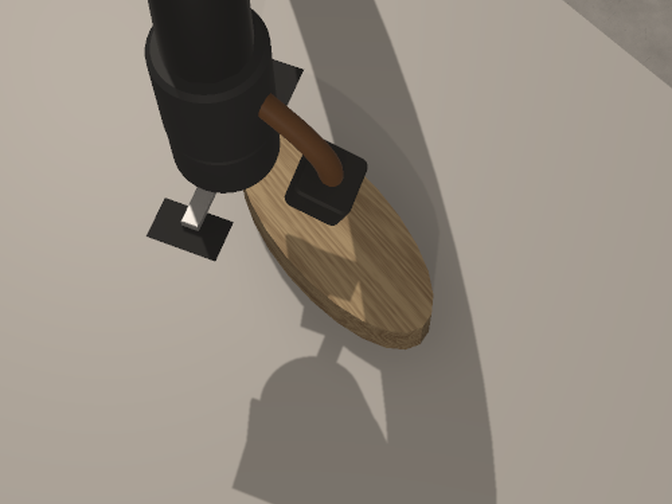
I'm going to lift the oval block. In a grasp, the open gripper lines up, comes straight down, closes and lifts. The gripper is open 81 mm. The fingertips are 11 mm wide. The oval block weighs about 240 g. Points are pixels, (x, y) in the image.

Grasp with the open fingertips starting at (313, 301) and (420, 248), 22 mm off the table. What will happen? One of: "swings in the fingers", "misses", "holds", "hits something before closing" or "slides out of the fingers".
holds
